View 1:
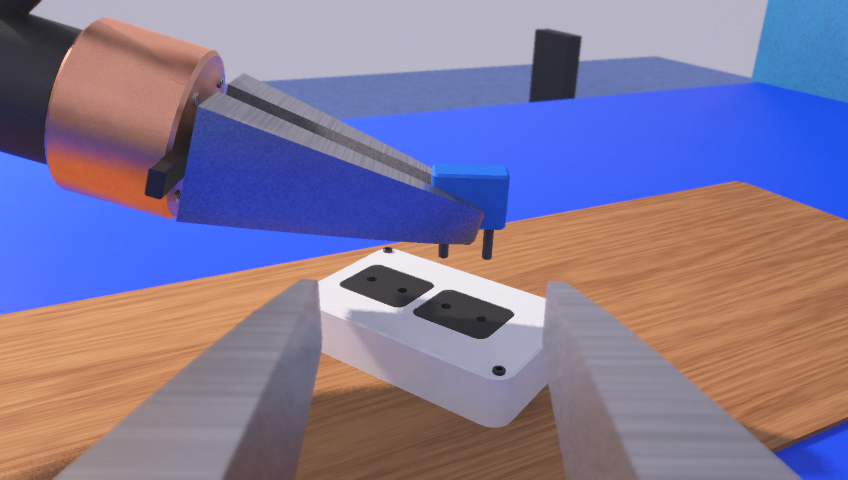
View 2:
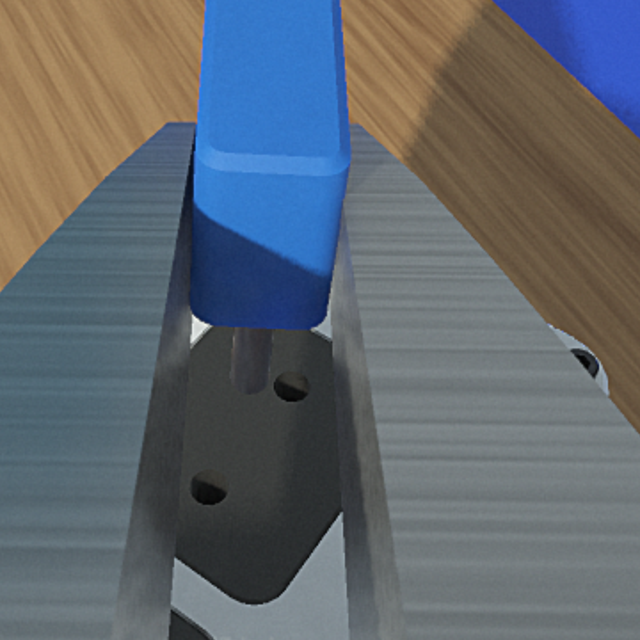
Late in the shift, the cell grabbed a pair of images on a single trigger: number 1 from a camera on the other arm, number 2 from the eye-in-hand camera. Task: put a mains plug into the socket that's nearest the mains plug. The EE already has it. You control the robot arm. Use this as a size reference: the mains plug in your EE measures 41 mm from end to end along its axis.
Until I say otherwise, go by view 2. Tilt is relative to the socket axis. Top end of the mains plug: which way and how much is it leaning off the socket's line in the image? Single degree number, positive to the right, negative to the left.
2°

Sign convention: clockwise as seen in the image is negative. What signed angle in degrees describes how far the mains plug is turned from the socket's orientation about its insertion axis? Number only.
35

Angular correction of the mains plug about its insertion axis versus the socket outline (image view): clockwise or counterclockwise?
clockwise

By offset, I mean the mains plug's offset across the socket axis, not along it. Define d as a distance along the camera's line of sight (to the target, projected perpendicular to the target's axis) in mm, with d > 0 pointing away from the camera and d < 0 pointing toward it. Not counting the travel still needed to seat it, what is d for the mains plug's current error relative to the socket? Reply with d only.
-0.9

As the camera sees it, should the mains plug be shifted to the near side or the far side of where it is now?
the far side

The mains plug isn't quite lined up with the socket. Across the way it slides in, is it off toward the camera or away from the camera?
toward
